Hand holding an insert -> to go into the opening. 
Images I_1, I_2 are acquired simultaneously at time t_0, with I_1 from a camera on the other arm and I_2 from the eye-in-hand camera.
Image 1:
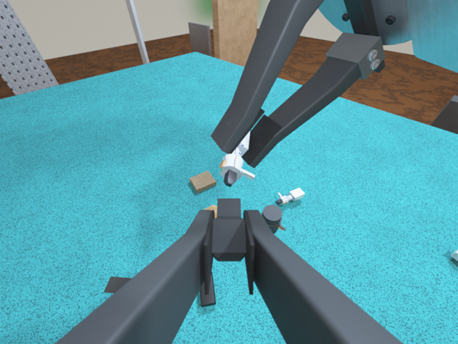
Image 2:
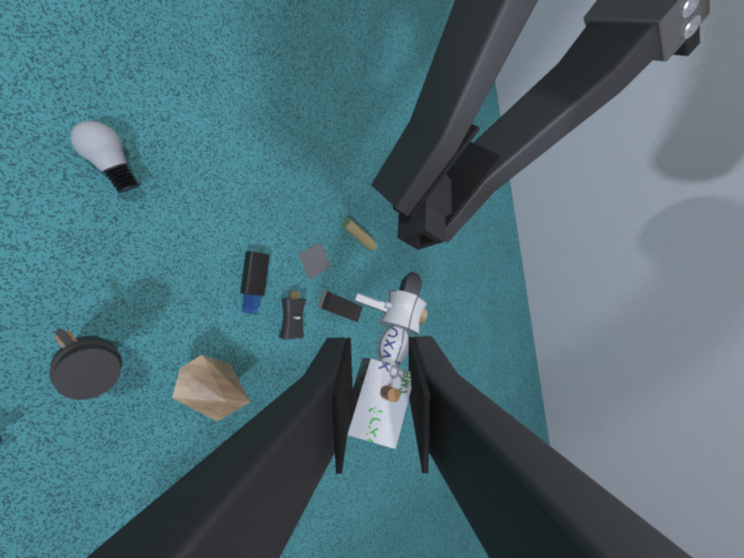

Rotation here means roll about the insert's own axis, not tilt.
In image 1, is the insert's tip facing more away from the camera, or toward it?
Toward

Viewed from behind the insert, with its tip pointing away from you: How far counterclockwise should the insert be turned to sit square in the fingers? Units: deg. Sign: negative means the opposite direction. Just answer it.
18

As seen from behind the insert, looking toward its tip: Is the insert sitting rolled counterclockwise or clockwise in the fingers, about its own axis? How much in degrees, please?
18 degrees clockwise

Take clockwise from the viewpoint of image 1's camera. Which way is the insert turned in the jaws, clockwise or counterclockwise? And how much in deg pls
18 degrees counterclockwise
